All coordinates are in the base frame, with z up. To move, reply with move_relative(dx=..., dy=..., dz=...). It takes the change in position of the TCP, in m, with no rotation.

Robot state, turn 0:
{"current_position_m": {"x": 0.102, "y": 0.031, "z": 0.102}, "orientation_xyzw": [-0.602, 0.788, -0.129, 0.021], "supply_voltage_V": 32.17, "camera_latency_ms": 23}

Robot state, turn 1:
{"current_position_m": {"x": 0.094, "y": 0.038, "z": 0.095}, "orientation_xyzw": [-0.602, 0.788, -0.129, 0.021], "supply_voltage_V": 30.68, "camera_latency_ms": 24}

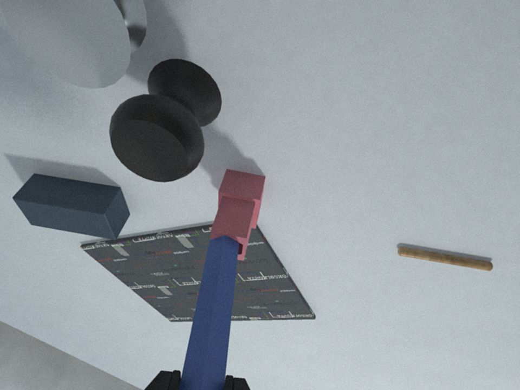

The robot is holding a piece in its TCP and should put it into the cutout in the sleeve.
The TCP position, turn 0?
{"x": 0.102, "y": 0.031, "z": 0.102}

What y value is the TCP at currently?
0.038 m

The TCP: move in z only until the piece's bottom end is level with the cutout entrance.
move_relative(dx=0.000, dy=0.000, dz=-0.002)

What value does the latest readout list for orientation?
[-0.602, 0.788, -0.129, 0.021]
